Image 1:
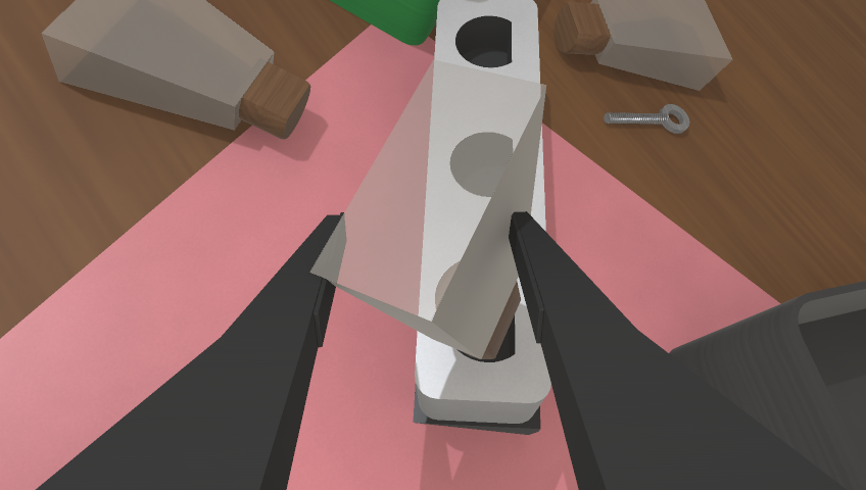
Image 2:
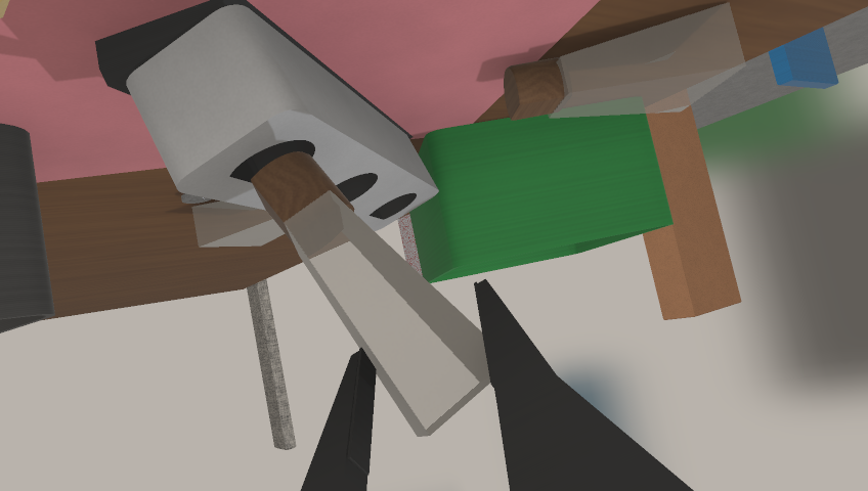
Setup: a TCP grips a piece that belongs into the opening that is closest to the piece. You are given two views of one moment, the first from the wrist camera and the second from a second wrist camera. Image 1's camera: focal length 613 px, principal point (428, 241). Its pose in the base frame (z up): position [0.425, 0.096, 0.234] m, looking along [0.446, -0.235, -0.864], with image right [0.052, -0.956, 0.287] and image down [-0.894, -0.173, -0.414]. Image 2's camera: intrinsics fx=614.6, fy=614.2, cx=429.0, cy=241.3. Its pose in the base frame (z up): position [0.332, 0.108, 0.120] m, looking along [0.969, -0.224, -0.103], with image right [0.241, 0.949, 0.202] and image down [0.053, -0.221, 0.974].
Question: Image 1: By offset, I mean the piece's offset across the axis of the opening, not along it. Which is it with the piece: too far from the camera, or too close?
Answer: Too close to the camera, 2.4 mm.

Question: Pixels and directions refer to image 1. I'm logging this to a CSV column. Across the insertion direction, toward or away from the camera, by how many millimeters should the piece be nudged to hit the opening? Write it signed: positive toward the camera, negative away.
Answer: -2.4

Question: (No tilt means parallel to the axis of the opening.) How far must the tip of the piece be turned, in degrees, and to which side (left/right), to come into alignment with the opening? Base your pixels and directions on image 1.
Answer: 11 degrees, left

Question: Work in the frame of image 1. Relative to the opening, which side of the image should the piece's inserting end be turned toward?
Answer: Left

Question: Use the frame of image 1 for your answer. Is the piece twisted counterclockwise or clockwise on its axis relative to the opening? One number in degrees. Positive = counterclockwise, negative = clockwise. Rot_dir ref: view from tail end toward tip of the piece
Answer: -23

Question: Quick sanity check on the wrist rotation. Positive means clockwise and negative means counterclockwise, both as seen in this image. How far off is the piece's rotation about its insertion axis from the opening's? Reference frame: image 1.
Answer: 23°
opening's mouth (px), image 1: (487, 319)
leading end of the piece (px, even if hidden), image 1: (487, 321)
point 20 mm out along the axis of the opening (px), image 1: (492, 294)
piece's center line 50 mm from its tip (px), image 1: (458, 243)
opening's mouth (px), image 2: (272, 166)
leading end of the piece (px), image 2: (276, 179)
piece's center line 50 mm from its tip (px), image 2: (391, 320)
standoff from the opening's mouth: 4.8 mm
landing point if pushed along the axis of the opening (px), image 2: (268, 165)
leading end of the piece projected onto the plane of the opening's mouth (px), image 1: (486, 327)
